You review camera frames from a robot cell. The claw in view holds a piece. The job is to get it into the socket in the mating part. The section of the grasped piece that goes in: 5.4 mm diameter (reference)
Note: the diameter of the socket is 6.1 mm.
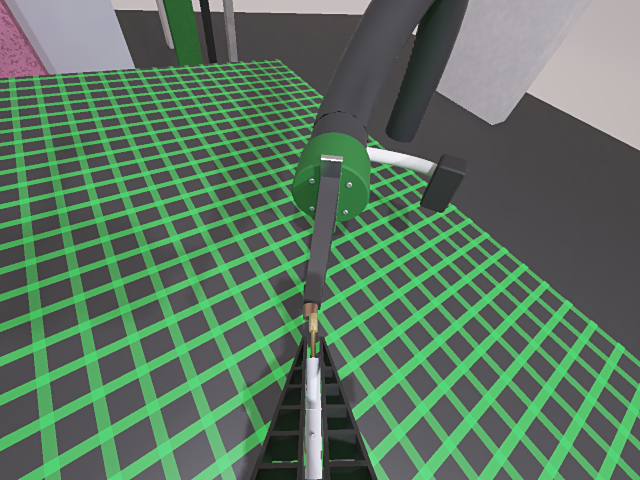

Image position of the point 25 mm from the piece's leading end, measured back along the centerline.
(313, 355)
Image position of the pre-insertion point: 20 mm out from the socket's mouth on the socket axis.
(310, 350)
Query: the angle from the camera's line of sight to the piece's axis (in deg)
68.3 degrees
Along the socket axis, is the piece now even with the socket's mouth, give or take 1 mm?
yes
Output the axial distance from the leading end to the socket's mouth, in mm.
0.2 mm
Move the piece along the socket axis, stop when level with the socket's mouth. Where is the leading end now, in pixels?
(313, 314)
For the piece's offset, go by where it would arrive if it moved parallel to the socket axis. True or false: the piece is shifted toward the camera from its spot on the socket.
True
